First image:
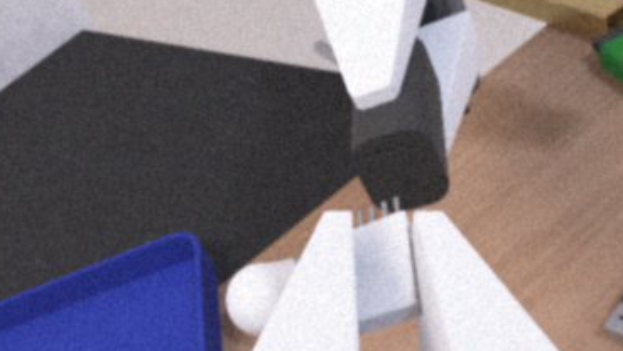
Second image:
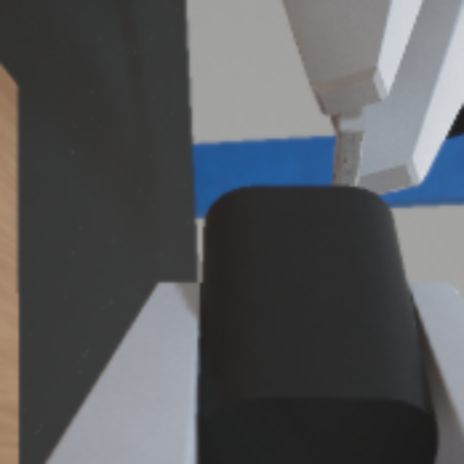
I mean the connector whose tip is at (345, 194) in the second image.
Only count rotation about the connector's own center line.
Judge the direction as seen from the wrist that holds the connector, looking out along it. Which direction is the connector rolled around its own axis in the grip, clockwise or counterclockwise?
Counterclockwise
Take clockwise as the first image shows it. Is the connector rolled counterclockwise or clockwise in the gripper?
Counterclockwise
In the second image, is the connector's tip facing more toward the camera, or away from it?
Toward
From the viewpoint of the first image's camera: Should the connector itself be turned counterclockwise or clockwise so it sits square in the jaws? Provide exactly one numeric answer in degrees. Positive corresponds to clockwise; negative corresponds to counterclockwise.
25
